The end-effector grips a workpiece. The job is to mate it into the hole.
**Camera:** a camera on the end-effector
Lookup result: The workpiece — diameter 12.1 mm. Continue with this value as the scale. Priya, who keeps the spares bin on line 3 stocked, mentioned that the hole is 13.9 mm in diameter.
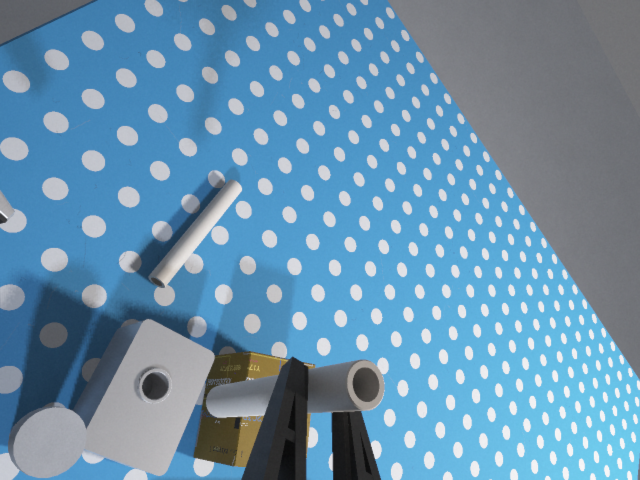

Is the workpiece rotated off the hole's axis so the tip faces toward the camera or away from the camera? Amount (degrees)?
Away, 6.4 deg
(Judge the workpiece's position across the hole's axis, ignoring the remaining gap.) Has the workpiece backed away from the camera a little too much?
No
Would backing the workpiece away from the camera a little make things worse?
No
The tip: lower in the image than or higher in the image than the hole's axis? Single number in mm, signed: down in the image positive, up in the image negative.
6.9
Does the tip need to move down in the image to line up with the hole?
No
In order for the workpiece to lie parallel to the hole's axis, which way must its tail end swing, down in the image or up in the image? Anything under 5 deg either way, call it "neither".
neither
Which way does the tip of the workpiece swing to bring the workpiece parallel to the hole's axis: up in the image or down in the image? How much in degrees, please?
Up, 3.1 deg
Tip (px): [220, 401]
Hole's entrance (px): [155, 385]
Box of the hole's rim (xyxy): [142, 371, 168, 399]
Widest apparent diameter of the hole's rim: 28 px
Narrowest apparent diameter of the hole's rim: 25 px
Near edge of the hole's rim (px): [142, 385]
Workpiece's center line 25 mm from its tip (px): [247, 398]
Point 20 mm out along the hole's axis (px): [171, 385]
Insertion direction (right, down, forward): [-0.63, 0.23, 0.74]
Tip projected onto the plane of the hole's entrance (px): [148, 399]
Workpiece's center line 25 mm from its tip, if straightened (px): [254, 402]
